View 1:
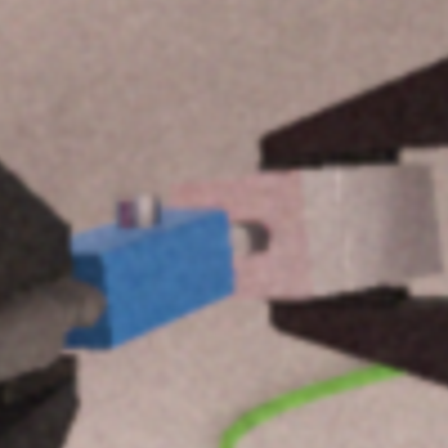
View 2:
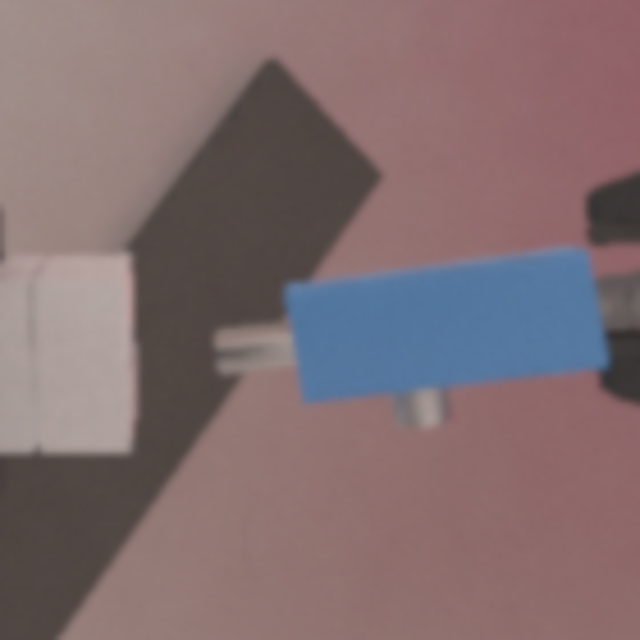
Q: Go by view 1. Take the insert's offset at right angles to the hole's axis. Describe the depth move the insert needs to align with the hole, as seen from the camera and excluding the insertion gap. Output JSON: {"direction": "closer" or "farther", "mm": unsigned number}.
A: {"direction": "farther", "mm": 3}
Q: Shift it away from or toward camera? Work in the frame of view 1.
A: Away
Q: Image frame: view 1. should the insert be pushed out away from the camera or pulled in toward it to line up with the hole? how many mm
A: pushed out away from the camera, 3 mm
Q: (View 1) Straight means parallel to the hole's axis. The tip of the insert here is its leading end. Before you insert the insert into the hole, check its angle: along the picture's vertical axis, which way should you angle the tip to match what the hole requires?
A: Down
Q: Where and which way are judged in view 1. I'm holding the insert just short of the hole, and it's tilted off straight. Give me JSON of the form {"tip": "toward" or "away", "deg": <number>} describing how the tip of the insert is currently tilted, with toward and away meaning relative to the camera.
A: {"tip": "away", "deg": 5}
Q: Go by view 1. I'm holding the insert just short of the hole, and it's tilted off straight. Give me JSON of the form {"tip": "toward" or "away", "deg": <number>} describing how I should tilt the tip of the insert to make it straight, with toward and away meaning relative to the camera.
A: {"tip": "toward", "deg": 5}
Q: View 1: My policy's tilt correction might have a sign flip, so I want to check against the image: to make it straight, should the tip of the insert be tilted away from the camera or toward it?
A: The tip should be tilted toward the camera.
